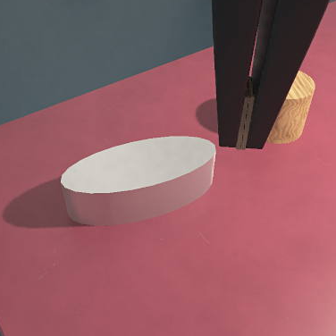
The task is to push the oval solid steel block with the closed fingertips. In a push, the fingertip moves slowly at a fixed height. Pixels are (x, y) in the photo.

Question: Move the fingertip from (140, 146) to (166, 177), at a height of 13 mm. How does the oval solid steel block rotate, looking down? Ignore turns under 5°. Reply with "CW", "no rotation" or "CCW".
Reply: CW
